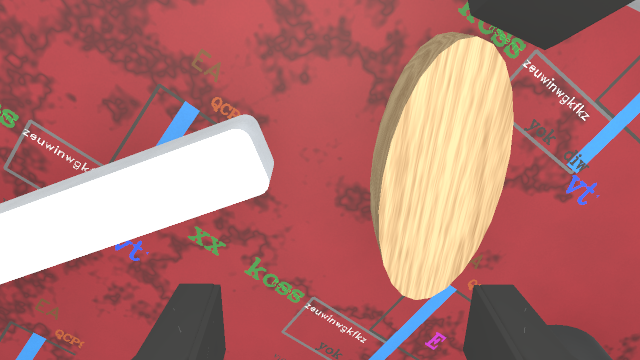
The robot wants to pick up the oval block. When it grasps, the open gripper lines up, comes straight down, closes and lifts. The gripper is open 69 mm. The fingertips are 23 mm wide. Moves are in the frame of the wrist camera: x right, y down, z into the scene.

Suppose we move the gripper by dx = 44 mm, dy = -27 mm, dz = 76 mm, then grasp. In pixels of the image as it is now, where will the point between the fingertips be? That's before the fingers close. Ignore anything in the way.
[433, 205]

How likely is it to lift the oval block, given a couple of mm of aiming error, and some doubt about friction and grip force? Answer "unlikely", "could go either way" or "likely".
likely

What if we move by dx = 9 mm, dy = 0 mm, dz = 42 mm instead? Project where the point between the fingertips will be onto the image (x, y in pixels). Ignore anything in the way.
[362, 283]

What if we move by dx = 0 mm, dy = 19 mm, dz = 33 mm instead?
[340, 340]

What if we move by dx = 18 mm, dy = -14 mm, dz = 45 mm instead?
[385, 245]

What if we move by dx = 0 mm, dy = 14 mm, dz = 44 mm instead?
[339, 318]
